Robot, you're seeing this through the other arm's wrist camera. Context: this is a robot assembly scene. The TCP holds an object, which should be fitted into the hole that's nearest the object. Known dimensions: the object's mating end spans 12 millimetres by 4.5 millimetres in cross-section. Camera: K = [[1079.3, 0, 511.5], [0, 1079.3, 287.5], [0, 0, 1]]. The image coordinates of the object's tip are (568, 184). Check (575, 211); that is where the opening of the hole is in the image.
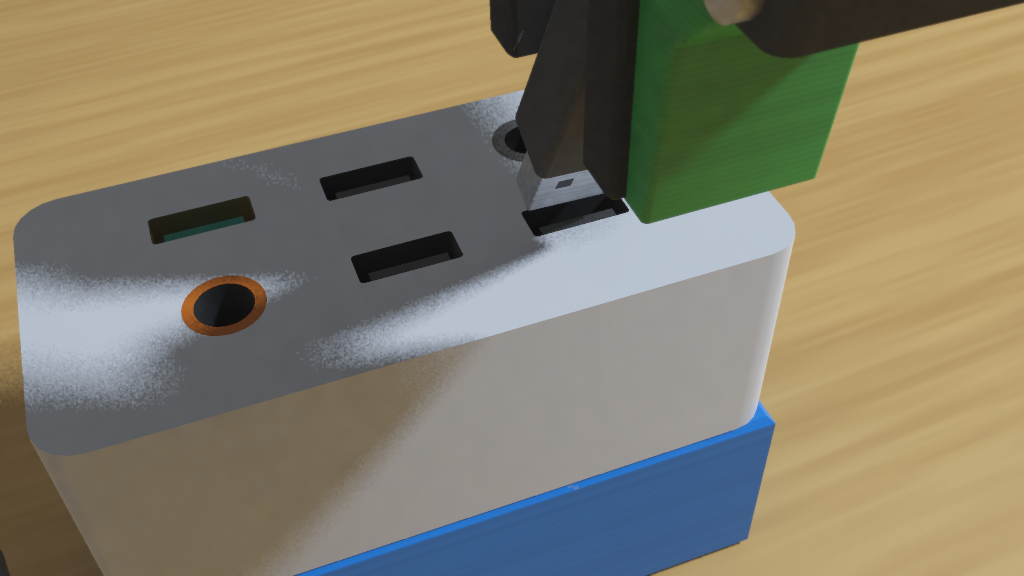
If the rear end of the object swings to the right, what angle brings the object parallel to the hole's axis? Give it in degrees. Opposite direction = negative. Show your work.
Leading end at (568, 184)
10 mm back along its center line: (588, 142)
If it were straight, that would be at (569, 114)
The difference has a component of 19.8 px to the right
At about 9.06 px/mm, that's 19.8 / 9.06 = 2.2 mm
Its rear end leans asin(2.2 / 10) = 13° that way, so its leading end points to the left
=> -13

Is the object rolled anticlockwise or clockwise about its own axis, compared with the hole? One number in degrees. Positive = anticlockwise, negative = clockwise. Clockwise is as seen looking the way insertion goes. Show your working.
Across its leading end, its midline runs from (520, 195) to (614, 173)
Matched to the hole, that would run from (520, 195) to (614, 173)
So it's rolled about 0°
=> 0

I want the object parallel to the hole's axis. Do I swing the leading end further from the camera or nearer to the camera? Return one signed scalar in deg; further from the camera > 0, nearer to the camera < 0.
-23

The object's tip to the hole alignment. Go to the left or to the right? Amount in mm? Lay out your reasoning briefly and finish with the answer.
Leading end at (568, 184), hole at (575, 211)
Gap along the axis ≈ 4.4 mm
Pushed straight in, it lands at (567, 212)
Its miss has a component of 7.8 px to the left
Scale that way ≈ 8.28 px/mm
Offset = 7.8 / 8.28 = 0.9 mm
=> 0.9 mm right

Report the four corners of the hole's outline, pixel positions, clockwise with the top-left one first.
(520, 212), (613, 187), (630, 211), (535, 237)

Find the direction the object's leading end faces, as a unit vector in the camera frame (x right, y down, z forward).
[-0.18, 0.37, 0.91]

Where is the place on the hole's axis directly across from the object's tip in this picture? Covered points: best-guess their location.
(576, 183)
